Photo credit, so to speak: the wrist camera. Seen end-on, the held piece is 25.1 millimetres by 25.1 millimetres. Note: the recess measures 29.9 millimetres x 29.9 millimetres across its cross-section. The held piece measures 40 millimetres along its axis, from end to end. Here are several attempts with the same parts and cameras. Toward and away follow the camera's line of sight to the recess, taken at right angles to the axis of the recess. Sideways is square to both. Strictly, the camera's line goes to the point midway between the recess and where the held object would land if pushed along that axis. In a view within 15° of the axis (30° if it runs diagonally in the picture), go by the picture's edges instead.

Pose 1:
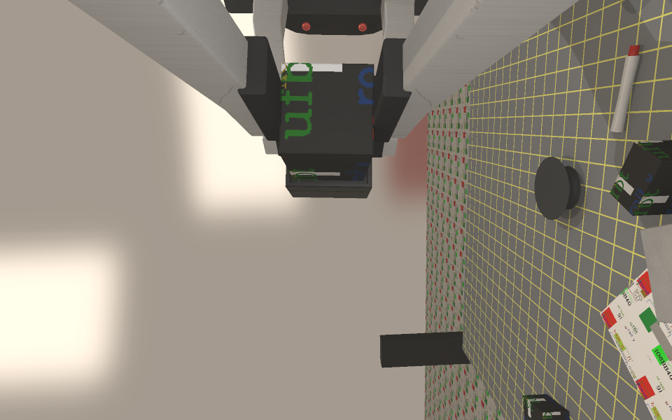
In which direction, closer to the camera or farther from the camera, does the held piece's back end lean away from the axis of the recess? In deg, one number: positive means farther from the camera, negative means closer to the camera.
-0.6
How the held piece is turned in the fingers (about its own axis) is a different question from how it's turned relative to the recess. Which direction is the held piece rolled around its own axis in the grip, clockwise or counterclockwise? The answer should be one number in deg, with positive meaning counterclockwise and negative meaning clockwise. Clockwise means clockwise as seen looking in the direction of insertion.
0.0
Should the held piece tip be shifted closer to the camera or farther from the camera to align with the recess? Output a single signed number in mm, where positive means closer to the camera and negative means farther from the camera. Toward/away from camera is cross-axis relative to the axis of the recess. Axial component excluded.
-2.6
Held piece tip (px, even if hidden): (329, 146)
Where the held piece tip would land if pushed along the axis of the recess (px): (329, 151)
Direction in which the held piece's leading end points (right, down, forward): [0.00, 0.11, 0.99]

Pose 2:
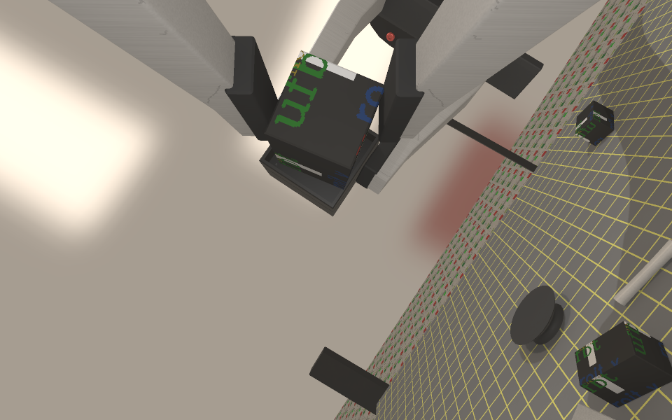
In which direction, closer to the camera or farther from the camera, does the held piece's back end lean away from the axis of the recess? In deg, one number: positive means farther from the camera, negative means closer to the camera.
-2.0
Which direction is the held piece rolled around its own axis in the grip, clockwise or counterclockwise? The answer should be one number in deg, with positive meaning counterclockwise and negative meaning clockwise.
-21.7
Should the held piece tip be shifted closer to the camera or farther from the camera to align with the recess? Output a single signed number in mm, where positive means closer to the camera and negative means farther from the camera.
0.4
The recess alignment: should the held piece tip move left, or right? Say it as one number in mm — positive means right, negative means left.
-1.8
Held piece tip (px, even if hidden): (325, 145)
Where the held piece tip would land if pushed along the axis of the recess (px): (325, 146)
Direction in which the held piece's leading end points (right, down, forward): [-0.03, 0.09, 1.00]

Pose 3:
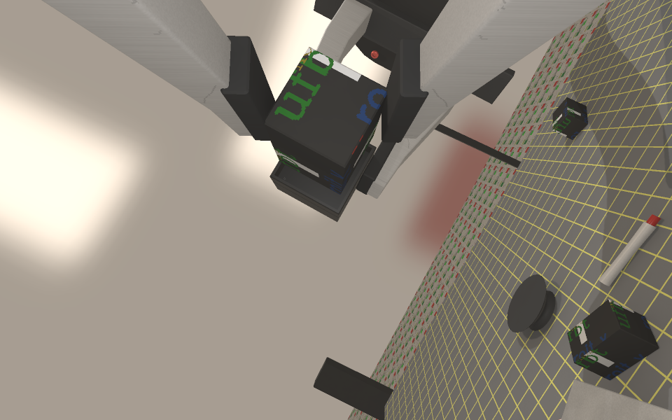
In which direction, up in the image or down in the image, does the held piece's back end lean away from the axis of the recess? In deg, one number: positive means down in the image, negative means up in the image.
0.0
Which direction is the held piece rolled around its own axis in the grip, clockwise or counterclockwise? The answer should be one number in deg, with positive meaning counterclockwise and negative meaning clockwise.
-28.2
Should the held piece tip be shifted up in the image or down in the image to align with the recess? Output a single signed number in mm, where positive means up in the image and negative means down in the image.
0.8
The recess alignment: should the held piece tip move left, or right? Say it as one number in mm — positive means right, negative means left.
-1.4
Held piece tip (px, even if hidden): (326, 149)
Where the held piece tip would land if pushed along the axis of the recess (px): (327, 163)
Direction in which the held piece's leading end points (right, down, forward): [-0.02, 0.14, 0.99]

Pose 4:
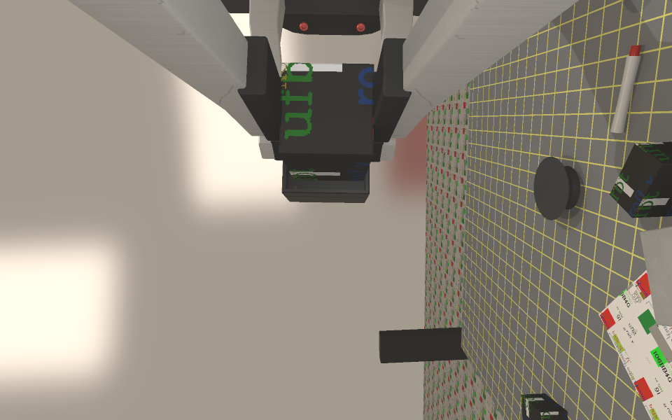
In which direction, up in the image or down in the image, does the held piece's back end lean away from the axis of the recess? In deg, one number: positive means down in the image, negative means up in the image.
0.0
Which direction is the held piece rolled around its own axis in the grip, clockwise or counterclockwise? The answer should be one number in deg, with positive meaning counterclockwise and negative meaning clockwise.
0.0
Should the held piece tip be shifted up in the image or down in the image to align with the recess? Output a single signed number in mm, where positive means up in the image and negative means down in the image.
-0.1
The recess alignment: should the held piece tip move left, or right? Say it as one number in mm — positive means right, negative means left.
-1.2
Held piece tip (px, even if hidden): (329, 147)
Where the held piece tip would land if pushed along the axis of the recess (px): (329, 150)
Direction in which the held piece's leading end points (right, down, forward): [0.00, 0.11, 0.99]

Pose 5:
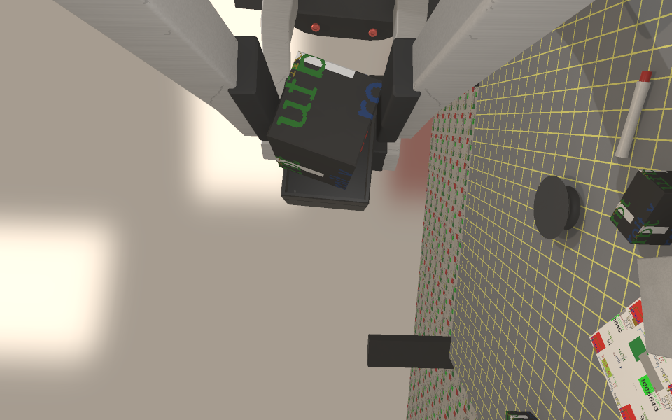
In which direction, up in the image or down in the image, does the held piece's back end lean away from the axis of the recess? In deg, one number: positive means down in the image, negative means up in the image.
0.1
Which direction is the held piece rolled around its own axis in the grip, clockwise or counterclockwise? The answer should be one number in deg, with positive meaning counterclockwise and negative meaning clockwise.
-18.0
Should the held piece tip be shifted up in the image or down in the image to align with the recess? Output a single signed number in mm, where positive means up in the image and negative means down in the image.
-2.8
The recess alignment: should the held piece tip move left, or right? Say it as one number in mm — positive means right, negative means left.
1.8
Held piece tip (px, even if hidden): (323, 146)
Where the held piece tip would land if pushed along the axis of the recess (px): (324, 148)
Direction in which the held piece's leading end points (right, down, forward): [-0.05, 0.11, 0.99]

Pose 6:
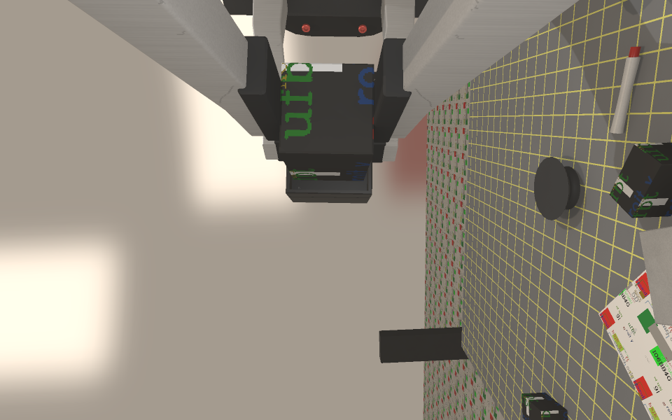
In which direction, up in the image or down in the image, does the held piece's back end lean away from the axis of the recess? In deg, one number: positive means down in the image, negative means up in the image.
0.0
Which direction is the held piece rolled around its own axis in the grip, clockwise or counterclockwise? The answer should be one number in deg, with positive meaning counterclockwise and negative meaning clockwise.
0.0
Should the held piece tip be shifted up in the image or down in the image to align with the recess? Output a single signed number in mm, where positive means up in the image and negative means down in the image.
0.0
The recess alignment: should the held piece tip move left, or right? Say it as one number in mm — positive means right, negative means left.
0.0
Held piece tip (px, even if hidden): (329, 146)
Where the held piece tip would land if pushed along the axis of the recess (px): (329, 151)
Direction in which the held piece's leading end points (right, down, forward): [0.00, 0.11, 0.99]

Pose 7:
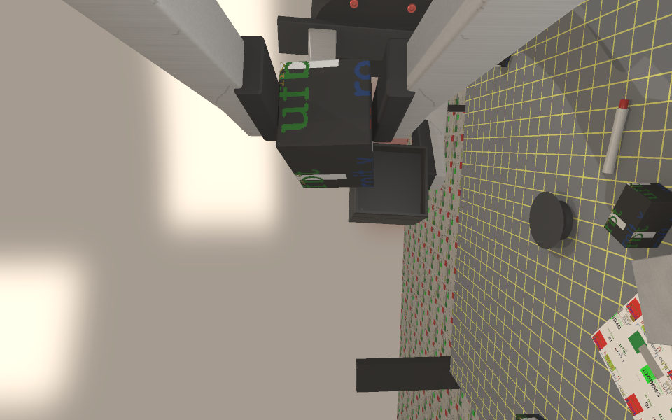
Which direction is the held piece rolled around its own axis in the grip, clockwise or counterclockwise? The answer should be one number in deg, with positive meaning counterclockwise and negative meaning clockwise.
0.0
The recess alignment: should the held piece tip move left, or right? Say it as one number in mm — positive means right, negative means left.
23.4
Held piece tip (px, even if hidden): (339, 154)
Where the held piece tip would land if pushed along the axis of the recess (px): (333, 176)
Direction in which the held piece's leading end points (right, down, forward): [0.11, 0.23, 0.97]

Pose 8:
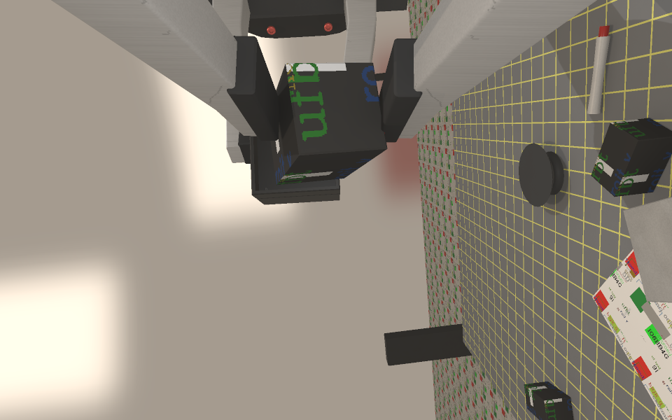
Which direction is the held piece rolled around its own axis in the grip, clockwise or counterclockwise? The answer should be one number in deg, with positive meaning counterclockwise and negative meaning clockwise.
9.9
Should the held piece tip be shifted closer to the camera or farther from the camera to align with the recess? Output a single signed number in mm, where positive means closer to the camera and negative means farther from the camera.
-2.3
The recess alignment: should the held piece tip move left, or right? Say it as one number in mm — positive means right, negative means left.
-4.4
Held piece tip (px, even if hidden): (305, 148)
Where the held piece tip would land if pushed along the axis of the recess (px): (306, 151)
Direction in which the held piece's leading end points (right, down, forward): [-0.29, 0.13, 0.95]
